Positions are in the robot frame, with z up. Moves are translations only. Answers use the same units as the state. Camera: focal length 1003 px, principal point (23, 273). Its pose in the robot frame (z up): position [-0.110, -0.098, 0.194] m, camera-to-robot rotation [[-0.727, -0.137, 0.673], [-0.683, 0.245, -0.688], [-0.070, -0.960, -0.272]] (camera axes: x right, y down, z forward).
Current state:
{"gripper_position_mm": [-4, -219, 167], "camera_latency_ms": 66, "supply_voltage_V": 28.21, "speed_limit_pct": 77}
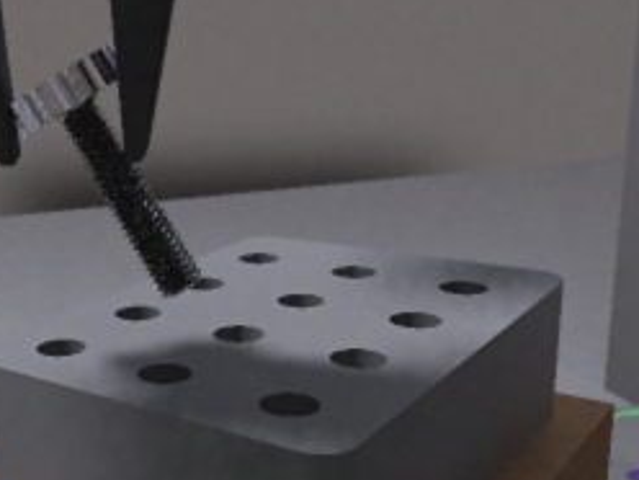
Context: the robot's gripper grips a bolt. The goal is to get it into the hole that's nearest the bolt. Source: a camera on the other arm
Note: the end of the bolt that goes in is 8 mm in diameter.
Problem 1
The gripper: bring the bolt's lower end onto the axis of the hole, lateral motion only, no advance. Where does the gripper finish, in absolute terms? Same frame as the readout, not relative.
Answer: [-3, -214, 167]

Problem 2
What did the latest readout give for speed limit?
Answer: 77%

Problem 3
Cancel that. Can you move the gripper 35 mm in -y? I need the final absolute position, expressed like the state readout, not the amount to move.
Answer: [-4, -254, 167]
